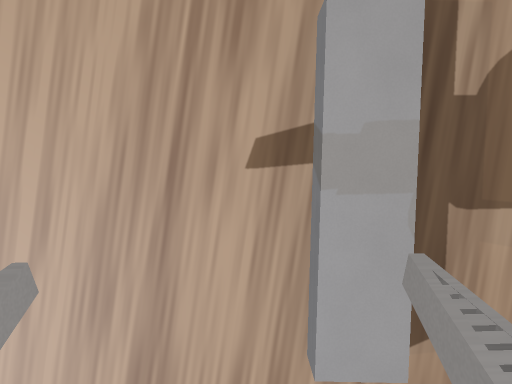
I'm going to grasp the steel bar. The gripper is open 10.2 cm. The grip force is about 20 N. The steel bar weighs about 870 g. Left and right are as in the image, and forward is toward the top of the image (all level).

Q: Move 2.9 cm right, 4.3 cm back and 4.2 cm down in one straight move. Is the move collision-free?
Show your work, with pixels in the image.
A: Path of the gripper's tip: (219, 273) to (303, 352)
Height above the table: 6.1 cm to 1.9 cm
Nothing is in the way.
Answer: Yes.

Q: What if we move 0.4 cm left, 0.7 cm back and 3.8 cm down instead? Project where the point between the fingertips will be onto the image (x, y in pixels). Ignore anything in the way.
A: (219, 263)
